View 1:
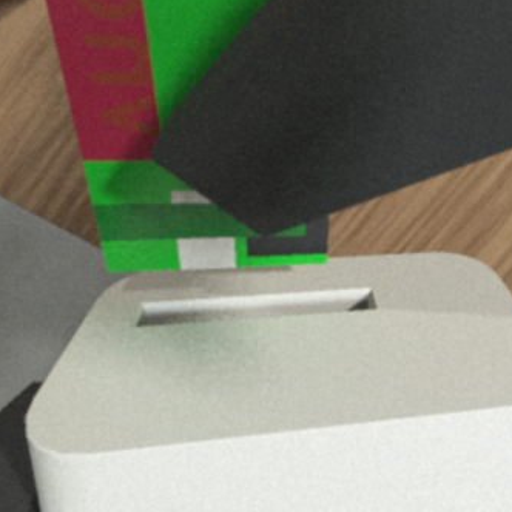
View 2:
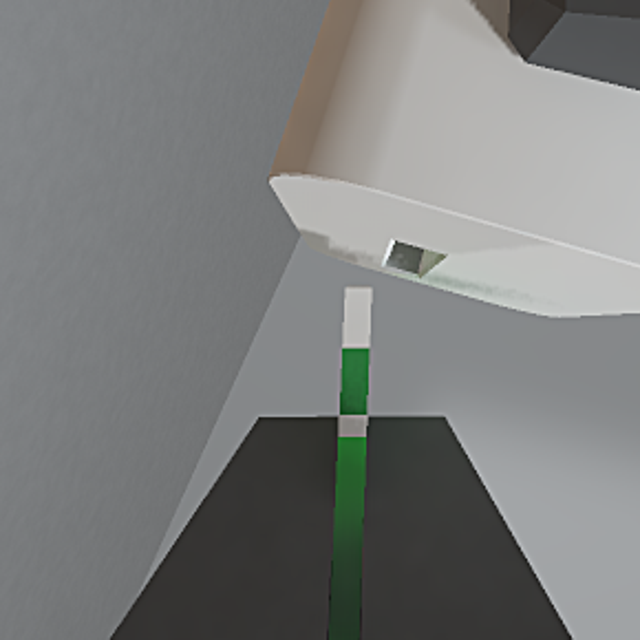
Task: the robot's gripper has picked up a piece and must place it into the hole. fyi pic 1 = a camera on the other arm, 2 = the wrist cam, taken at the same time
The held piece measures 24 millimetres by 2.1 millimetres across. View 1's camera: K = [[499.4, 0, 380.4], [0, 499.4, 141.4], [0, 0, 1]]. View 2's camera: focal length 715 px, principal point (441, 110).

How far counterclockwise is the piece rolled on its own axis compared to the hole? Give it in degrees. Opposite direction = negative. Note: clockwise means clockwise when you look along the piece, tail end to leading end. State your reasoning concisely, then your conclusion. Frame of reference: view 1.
Across its leading end, its midline runs from (111, 267) to (325, 258)
Matched to the hole, that would run from (111, 267) to (325, 258)
So it's rolled about 0°
Answer: 0
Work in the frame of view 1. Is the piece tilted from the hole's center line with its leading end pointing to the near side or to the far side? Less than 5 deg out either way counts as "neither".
Far side
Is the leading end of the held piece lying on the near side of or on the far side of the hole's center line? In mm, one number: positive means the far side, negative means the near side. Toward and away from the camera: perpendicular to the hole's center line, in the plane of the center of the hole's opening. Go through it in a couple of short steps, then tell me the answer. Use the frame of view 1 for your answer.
View 1: leading end at (222, 262), hole at (259, 306)
View 2: leading end at (358, 295), hole at (407, 262)
Let g be the gap along the axis, d the offset away from view 1's camera, and s the offset to the right in view 1
s ≈ -3.9 mm
In view 1 it looks 5.3 mm out along the axis: 0.84 g + 0.55 d + 0.02 s = 5.3
In view 2 it looks -3.8 mm across the axis (right is positive): -1.0 d - 0.07 s = -3.8
Solving: g = 3.7 mm, d = 4.1 mm
Answer: +4.1
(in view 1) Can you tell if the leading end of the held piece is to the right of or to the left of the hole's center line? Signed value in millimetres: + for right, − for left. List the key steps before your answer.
Leading end at (222, 262), hole at (259, 306)
Gap along the axis ≈ 3.8 mm
Pushed straight in, it lands at (224, 291)
Its miss has a component of 35.0 px left
Scale that way ≈ 9.01 px/mm
Offset = 35.0 / 9.01 = 3.9 mm
Answer: -3.9
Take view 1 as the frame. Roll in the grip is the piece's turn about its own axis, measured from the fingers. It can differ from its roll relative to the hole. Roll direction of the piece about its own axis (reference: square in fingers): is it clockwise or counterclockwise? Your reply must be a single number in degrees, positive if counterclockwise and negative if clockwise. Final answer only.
0
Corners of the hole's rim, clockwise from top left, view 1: (143, 304), (368, 290), (373, 307), (134, 325)
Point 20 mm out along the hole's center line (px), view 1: (254, 135)
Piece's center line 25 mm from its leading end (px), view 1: (207, 60)
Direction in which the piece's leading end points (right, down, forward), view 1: [-0.10, 0.87, 0.49]
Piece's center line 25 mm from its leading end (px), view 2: (345, 599)
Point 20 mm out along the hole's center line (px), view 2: (342, 499)
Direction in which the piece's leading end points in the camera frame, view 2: [0.01, -0.95, 0.31]
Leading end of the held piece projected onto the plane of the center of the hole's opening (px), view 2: (369, 256)
